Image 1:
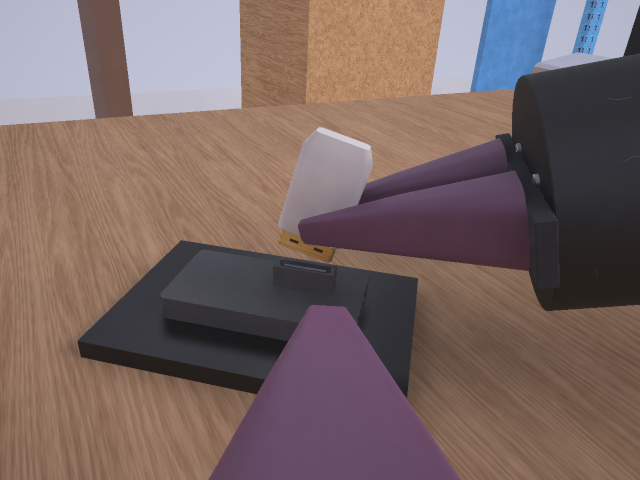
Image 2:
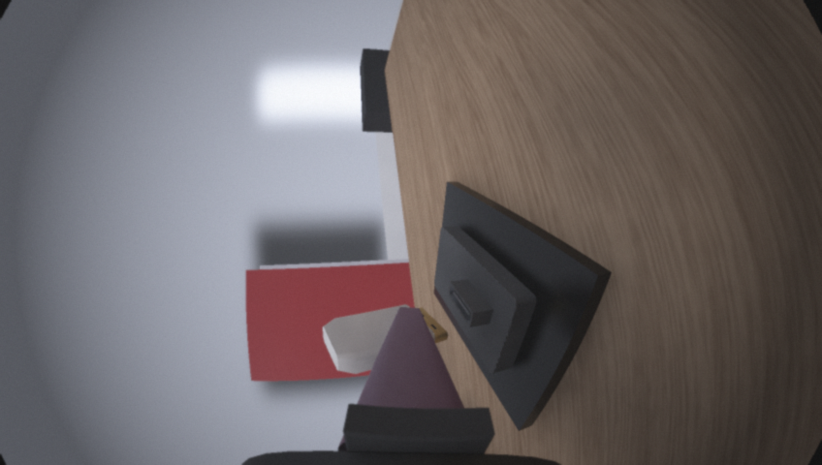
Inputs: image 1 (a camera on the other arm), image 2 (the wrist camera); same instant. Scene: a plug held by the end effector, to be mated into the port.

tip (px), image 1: (304, 251)
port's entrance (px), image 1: (305, 266)
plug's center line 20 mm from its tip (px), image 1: (319, 208)
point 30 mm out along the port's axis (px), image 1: (308, 202)
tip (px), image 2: (433, 322)
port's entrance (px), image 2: (459, 303)
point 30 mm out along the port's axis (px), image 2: (396, 310)
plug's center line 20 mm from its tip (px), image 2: (395, 333)
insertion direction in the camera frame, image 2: [0.96, -0.04, 0.26]
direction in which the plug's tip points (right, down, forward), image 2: [0.87, -0.08, 0.49]
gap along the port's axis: 12.4 mm
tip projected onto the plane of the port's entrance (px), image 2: (457, 319)
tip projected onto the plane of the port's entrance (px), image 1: (303, 277)
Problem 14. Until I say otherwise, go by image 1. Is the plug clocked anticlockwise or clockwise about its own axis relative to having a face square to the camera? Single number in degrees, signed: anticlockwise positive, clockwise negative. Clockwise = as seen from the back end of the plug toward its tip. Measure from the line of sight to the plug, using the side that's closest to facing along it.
-3
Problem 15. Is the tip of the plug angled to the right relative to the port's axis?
no
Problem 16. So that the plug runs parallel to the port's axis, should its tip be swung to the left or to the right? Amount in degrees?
15° right
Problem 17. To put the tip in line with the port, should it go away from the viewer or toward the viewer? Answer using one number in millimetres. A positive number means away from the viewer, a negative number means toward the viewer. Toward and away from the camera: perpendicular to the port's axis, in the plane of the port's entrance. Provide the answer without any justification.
8.7
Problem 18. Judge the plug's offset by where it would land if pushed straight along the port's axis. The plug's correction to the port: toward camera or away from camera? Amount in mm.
Away from camera, 8.7 mm.
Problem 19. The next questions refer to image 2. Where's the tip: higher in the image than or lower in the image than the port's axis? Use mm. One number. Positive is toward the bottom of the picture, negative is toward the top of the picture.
7.5
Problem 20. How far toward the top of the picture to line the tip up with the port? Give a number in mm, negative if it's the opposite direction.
7.5
